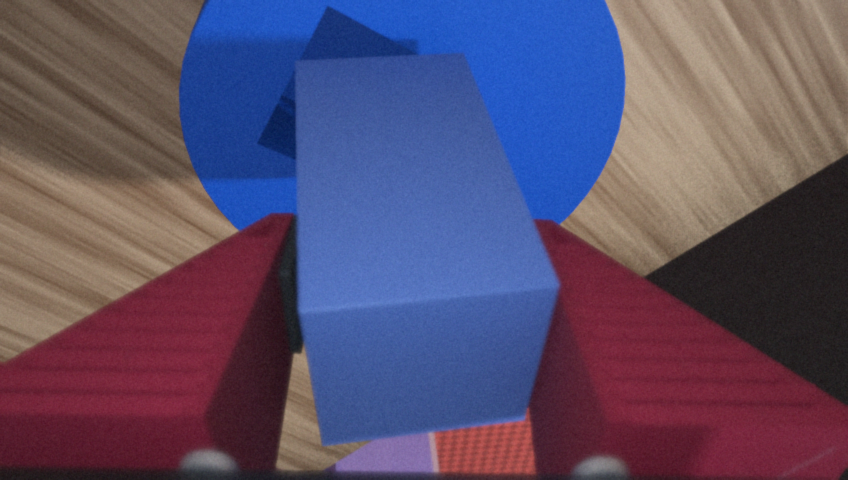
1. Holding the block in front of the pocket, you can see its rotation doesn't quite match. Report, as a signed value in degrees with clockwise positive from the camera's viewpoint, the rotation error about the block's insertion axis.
-30.6 degrees

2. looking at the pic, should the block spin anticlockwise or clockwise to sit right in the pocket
clockwise

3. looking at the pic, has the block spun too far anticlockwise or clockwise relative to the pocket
anticlockwise

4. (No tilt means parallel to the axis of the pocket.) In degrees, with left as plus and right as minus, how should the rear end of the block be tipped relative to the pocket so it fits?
+2.8°

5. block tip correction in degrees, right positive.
2.8

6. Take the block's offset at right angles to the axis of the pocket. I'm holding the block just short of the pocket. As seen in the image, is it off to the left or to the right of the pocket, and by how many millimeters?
To the right, 3.3 mm

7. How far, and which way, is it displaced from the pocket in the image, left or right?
3.3 mm right

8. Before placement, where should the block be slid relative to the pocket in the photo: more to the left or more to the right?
It should be slid more to the left.

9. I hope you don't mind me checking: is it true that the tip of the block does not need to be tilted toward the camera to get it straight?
Yes

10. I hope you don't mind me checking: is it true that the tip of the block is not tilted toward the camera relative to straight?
No
